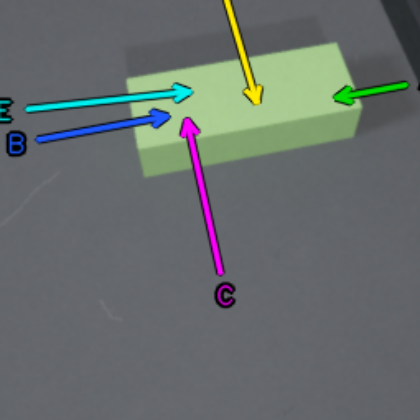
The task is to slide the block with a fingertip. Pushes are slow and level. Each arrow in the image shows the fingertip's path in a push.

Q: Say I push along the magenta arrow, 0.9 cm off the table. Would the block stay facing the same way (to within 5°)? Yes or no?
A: No
